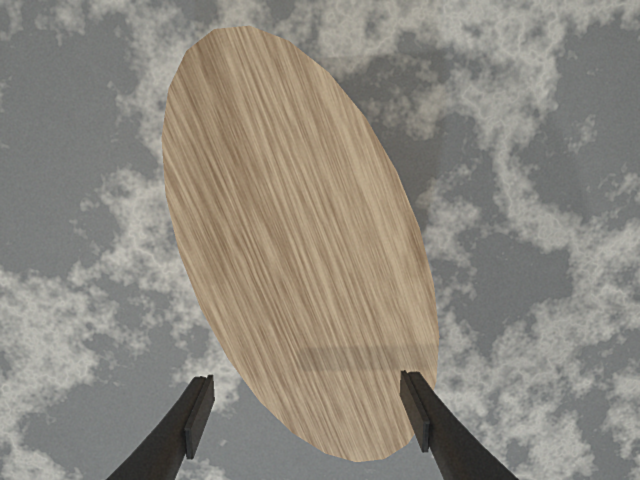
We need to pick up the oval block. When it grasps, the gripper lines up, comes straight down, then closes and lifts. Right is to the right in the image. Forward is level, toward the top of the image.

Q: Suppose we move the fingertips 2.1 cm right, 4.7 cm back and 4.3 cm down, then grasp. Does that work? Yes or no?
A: No
